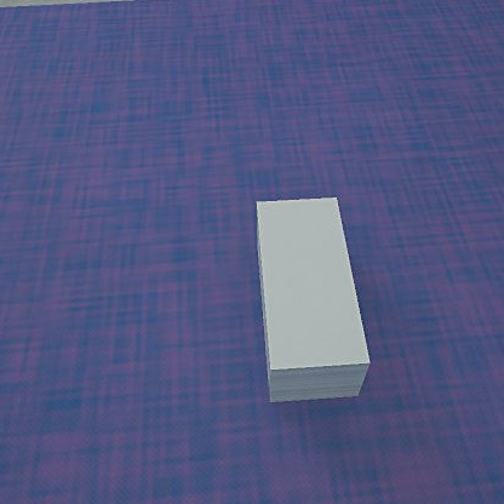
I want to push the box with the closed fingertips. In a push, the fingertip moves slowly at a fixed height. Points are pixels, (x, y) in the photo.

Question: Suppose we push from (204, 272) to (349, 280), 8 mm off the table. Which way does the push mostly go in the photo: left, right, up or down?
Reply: right

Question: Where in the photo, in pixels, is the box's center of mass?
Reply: (304, 294)

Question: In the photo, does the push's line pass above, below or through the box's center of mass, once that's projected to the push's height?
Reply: Above it

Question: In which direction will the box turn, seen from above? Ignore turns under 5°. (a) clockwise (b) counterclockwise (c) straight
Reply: a
